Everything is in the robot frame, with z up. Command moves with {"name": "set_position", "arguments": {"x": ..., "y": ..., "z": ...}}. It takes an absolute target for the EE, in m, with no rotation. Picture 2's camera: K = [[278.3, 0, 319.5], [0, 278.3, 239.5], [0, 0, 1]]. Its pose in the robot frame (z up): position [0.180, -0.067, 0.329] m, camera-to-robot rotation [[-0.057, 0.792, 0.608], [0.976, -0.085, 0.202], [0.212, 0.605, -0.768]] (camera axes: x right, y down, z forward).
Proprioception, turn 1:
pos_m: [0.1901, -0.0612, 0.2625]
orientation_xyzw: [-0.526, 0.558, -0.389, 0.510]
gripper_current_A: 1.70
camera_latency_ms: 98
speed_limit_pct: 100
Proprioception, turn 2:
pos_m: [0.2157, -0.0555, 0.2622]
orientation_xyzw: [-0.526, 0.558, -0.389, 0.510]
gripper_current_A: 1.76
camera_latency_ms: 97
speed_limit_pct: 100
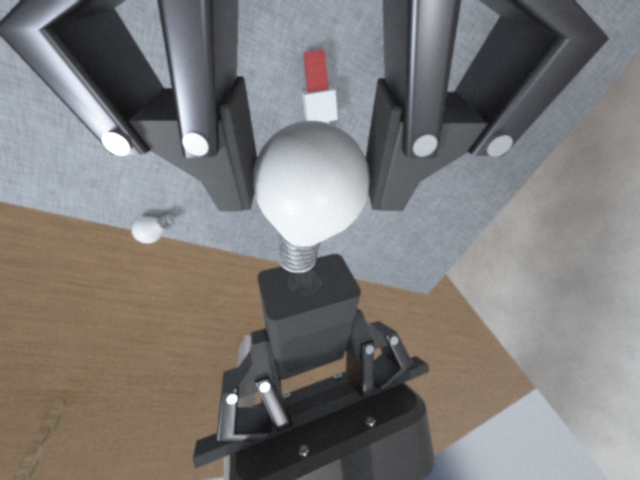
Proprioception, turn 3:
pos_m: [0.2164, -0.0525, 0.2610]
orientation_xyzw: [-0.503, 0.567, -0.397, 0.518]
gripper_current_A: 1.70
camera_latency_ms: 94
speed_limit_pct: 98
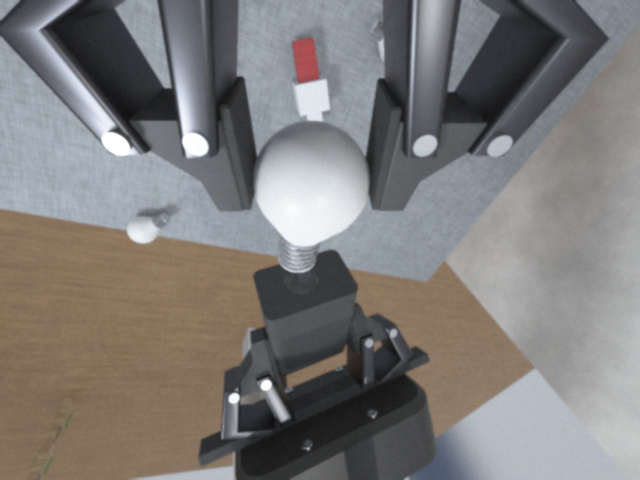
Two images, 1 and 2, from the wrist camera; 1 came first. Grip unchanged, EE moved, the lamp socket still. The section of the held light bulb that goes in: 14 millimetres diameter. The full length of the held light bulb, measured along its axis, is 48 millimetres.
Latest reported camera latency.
94 ms

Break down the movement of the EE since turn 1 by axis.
[0.0263, 0.0087, -0.0015]

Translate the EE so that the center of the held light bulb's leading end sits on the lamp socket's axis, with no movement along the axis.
{"name": "set_position", "arguments": {"x": 0.2152, "y": -0.0503, "z": 0.2531}}
